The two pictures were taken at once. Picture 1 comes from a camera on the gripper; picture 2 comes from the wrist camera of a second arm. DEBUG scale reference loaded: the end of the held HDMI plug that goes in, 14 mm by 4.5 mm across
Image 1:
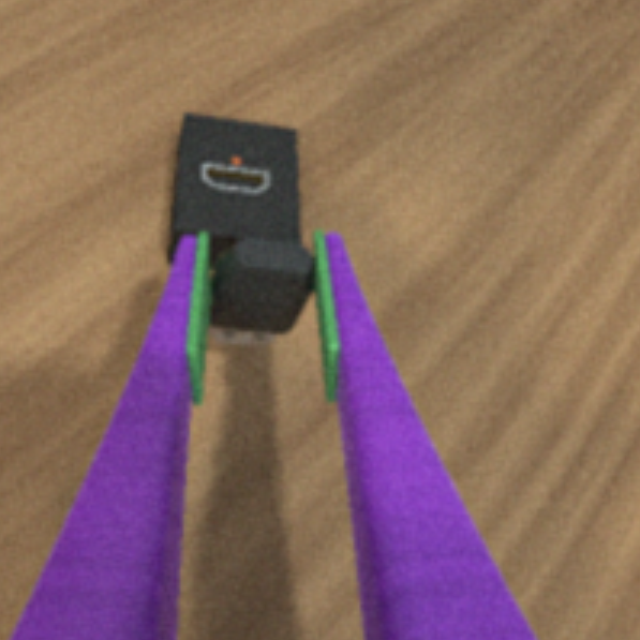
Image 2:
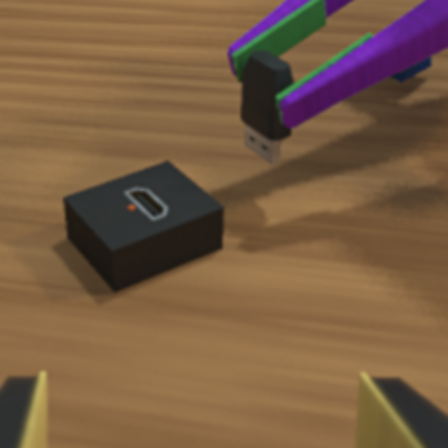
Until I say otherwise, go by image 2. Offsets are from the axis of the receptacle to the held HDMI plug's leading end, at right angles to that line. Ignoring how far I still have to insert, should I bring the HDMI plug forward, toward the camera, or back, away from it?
I should bring it forward.
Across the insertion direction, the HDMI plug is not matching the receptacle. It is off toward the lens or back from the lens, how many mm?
Back from the lens, 25.4 mm.
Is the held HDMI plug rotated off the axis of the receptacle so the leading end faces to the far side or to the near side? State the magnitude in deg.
0 deg
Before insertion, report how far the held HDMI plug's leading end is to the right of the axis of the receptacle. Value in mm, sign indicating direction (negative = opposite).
+33.5
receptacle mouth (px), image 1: (235, 178)
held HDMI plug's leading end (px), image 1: (240, 335)
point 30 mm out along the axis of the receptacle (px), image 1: (263, 91)
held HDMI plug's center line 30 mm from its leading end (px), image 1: (273, 258)
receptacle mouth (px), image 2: (147, 202)
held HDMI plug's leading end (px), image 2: (263, 153)
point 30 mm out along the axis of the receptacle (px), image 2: (145, 109)
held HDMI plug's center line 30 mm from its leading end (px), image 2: (269, 62)
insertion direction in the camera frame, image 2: [0.05, 0.81, 0.58]
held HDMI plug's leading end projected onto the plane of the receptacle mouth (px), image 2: (263, 156)
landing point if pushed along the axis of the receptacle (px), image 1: (239, 337)
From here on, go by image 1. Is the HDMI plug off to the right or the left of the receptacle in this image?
The right
